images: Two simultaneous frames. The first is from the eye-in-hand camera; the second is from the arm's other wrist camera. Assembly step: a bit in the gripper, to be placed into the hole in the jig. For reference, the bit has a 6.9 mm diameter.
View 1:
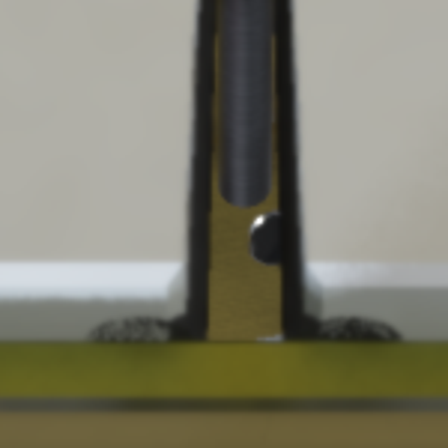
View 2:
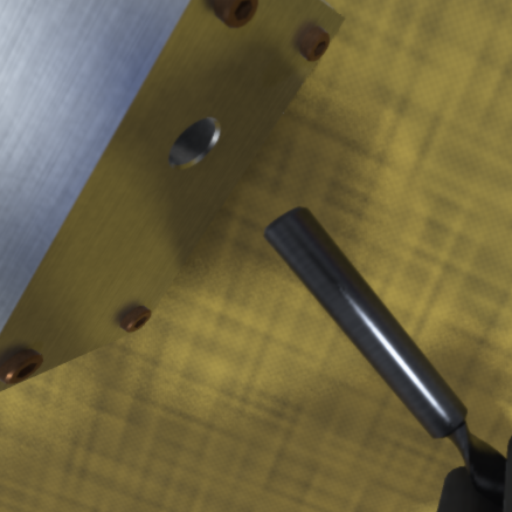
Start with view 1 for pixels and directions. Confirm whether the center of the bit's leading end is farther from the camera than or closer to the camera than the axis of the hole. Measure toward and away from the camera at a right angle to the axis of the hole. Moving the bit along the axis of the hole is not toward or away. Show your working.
View 1: leading end at (244, 188), hole at (276, 237)
View 2: leading end at (282, 218), hole at (195, 144)
Let g be the gap along the axis, d the offset away from view 1's camera, and s the offset to the right in view 1
s ≈ -1.2 mm
In view 1 it looks 7.0 mm out along the axis: 0.6 g + 0.8 d = 7.0
In view 2 it looks 12.4 mm out along the axis: 0.91 g + 0.31 d + 0.27 s = 12.4
Solving: g = 14.8 mm, d = -2.3 mm
Answer: Closer
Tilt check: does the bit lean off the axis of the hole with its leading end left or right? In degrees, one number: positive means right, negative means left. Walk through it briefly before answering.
Leading end at (244, 188)
30 mm back along its center line: (244, 22)
If it were straight, that would be at (175, 31)
The difference has a component of 67.1 px right
At about 8.64 px/mm, that's 67.1 / 8.64 = 7.8 mm
Its back end leans asin(7.8 / 30) = 15° that way, so its leading end points left
Answer: -15
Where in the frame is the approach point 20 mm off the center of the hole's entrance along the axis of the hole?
(236, 145)
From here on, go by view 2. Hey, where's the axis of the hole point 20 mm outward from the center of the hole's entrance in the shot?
(321, 242)
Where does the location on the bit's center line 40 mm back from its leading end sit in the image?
(460, 435)
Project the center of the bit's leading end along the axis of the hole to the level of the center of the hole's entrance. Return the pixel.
(183, 141)
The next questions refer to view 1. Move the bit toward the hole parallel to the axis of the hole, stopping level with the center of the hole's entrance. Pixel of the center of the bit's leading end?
(274, 255)
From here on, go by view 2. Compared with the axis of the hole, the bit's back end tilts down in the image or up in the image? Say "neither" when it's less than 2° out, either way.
Down
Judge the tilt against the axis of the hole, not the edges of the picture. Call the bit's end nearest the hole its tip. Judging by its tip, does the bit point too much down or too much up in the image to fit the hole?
up
